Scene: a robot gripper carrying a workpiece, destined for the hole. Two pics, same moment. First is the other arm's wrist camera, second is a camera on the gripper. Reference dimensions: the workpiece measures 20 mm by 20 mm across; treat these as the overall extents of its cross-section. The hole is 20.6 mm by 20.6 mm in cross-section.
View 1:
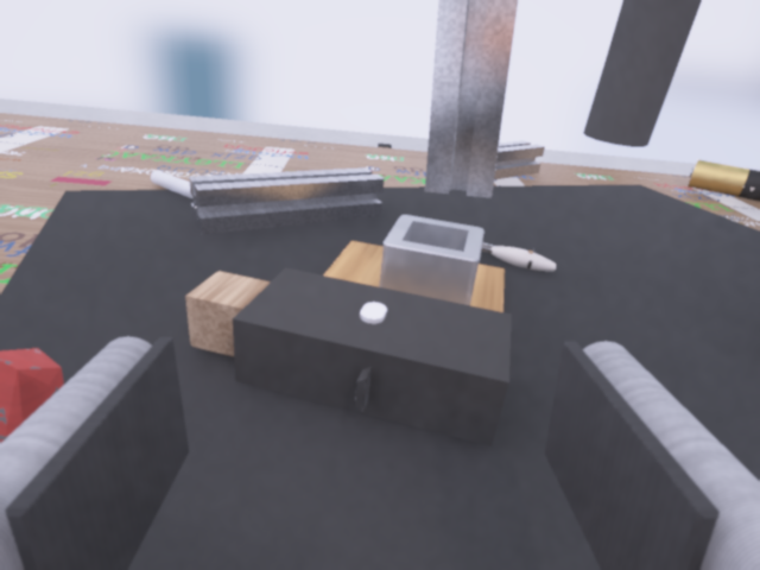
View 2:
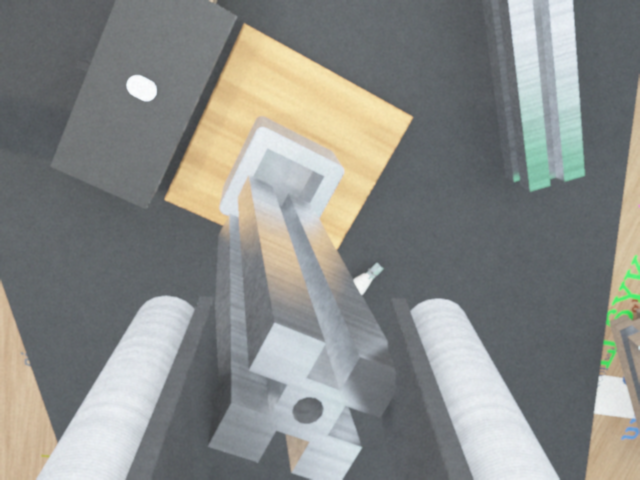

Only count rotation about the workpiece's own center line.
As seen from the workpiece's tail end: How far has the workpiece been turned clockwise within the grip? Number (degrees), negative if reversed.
27
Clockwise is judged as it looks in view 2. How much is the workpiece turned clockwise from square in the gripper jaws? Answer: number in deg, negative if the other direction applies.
27
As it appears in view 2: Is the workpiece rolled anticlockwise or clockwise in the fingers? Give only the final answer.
clockwise
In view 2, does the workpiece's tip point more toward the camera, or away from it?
away
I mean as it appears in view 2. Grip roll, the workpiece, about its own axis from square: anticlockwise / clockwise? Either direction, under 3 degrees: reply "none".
clockwise
